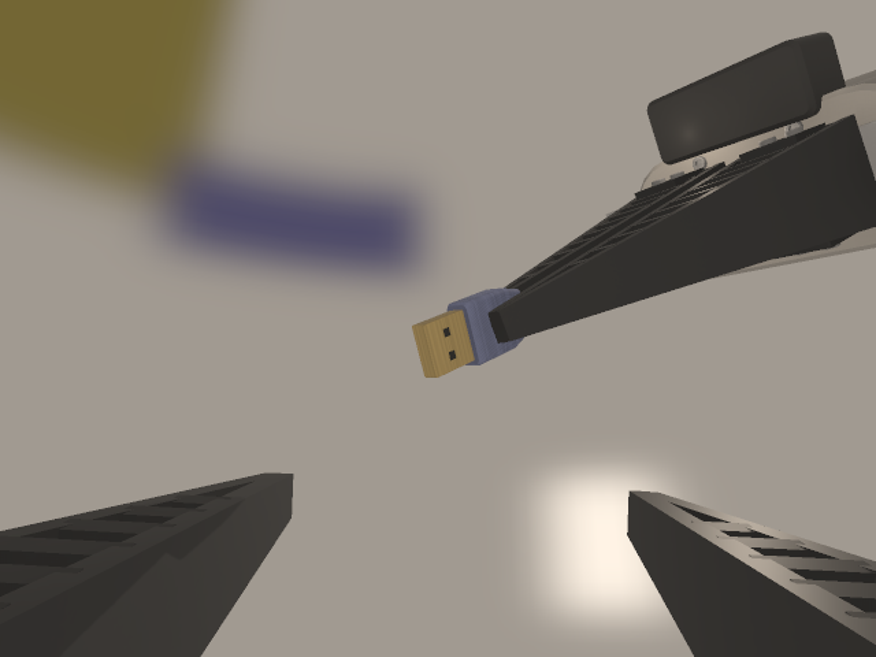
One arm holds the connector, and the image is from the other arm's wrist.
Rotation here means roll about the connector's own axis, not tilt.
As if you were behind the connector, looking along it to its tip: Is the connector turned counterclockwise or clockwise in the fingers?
Counterclockwise
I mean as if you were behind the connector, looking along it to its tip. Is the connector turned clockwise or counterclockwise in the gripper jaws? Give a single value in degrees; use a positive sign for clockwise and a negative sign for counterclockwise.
-8
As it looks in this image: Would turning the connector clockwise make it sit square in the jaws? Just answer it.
No
